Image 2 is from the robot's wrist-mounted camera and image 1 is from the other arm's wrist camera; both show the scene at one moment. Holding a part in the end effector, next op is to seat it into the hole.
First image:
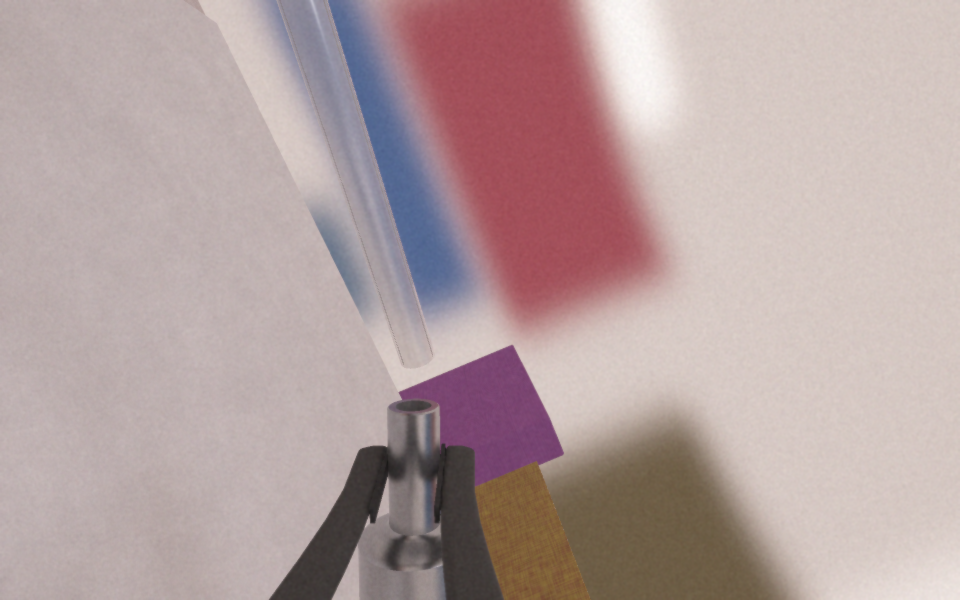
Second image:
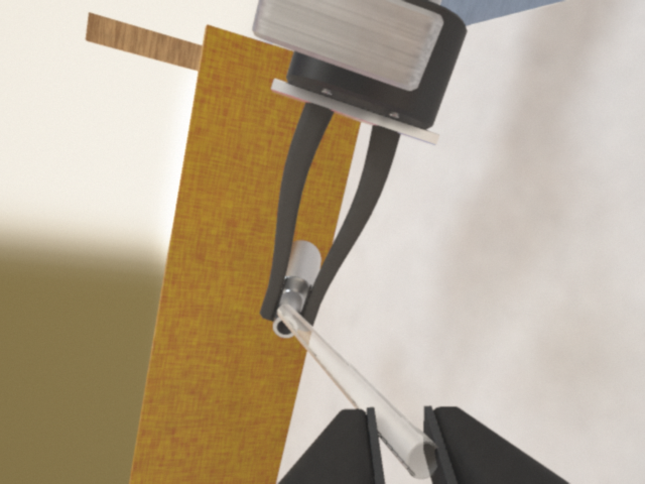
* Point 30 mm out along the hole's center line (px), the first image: x=411, y=288
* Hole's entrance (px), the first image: x=413, y=405
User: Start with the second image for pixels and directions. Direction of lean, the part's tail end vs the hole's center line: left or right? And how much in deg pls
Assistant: 14° right
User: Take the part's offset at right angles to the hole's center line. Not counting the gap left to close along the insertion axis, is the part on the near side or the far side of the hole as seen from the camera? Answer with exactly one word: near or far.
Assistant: near
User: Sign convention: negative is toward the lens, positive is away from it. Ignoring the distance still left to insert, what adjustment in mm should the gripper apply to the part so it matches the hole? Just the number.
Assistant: 17.9
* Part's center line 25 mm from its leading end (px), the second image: x=296, y=323
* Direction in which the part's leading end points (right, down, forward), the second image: [-0.25, -0.06, 0.97]
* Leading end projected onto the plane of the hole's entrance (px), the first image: x=418, y=430
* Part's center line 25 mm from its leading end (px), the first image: x=383, y=253
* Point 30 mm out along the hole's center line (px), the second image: x=277, y=359
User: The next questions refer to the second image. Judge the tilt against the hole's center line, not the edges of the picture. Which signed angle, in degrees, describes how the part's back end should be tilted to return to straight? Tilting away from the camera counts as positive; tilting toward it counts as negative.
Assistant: +19°
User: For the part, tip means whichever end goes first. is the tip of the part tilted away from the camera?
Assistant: yes
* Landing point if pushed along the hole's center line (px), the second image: x=288, y=297
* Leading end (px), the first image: x=417, y=358
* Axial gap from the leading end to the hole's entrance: 16.1 mm
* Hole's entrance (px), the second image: x=285, y=327
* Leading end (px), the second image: x=285, y=311
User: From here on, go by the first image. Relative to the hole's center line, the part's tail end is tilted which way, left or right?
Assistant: Left
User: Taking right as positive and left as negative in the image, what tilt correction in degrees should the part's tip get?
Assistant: -15°
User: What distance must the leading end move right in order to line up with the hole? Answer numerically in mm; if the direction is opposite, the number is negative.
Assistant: -1.2
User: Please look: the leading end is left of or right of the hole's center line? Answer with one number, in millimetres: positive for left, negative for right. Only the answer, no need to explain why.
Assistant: -1.2
